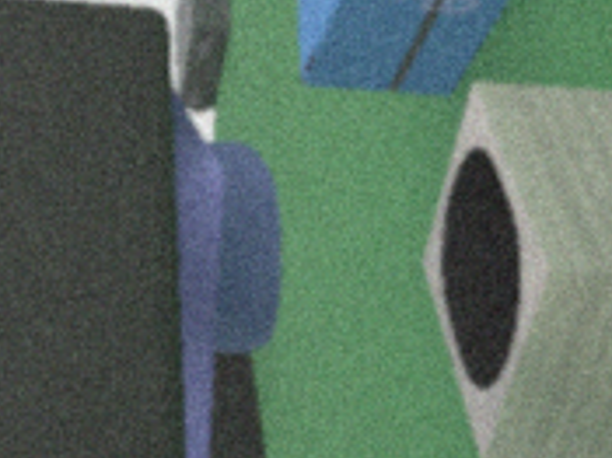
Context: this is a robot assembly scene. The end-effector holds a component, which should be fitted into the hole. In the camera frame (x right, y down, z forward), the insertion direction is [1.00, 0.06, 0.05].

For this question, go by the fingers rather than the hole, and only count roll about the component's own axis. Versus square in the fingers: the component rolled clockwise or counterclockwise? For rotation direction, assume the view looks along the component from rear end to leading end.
counterclockwise

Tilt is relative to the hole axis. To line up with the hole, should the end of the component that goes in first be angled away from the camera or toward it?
toward

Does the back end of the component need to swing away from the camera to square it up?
Yes
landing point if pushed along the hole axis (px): (463, 256)
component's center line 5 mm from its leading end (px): (211, 243)

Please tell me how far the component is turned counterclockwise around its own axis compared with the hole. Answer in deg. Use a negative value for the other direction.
19
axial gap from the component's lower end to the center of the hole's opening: 23.1 mm

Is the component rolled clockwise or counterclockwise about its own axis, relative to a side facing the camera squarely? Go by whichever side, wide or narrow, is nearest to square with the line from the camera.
clockwise
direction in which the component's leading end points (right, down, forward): [1.00, 0.00, 0.08]

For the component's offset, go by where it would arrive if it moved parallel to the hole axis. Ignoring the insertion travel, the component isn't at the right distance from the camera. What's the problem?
It's too far from the camera.

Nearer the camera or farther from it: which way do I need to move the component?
Nearer the camera.
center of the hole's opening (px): (478, 265)
